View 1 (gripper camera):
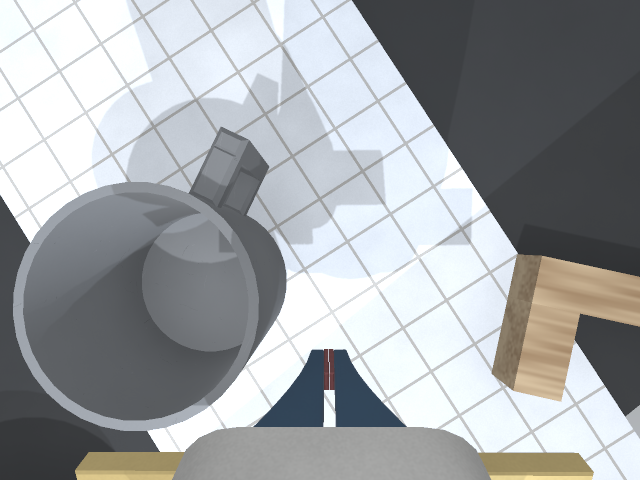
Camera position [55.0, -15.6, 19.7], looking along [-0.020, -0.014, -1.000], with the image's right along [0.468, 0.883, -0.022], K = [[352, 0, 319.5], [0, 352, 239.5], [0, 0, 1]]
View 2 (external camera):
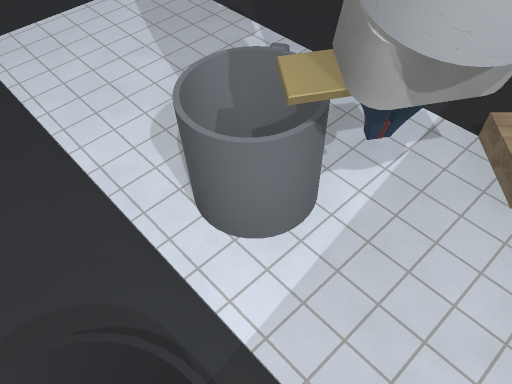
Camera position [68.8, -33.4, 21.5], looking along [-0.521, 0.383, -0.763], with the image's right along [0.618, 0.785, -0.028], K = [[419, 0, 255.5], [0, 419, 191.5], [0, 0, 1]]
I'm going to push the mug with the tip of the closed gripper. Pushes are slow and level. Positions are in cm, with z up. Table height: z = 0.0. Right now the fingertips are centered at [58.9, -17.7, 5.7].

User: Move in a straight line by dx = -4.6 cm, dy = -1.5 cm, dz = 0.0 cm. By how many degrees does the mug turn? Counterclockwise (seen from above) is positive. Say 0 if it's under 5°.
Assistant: 11
